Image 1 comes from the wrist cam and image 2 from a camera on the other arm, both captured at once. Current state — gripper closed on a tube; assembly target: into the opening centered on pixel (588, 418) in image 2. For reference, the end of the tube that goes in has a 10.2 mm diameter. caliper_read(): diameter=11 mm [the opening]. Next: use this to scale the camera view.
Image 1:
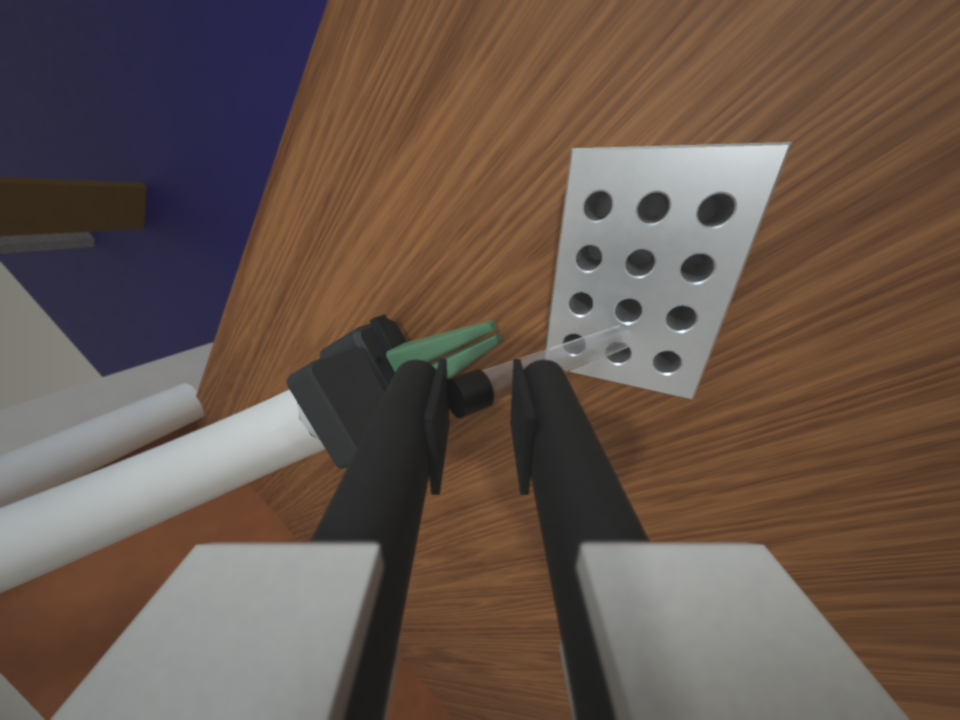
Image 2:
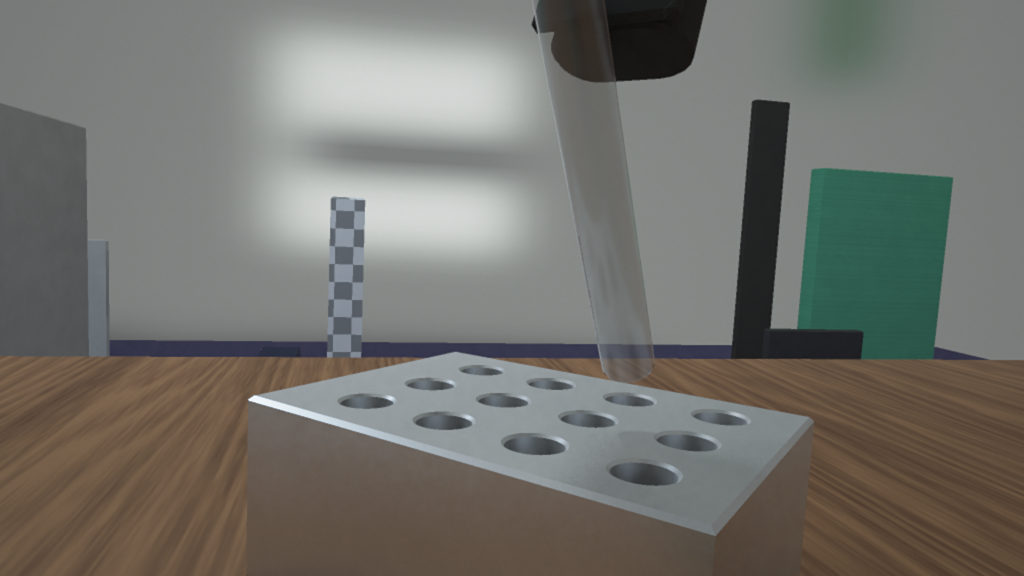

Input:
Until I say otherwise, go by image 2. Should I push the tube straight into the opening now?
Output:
Not yet. Tilt the tube's tail end 11° right and 28° farther from the camera, pivoting on its tip. Shift the tube 7 mm left and 4 mm farther from the camera. Then push it straight in.
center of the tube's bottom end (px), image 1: (621, 337)
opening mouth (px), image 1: (628, 311)
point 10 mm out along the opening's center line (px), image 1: (626, 317)
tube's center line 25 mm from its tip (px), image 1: (583, 351)
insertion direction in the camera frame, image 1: [0.43, -0.39, 0.81]
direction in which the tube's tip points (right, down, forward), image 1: [0.82, -0.25, 0.52]
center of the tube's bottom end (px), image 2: (628, 367)
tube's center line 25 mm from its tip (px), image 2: (610, 256)
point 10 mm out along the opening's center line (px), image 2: (591, 369)
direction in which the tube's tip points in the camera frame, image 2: [0.21, 0.83, 0.51]
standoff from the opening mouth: 12 mm
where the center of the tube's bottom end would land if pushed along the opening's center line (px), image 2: (624, 426)
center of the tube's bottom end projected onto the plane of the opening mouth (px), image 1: (623, 328)
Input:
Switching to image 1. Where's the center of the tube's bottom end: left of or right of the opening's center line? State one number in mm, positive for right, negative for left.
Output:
-1
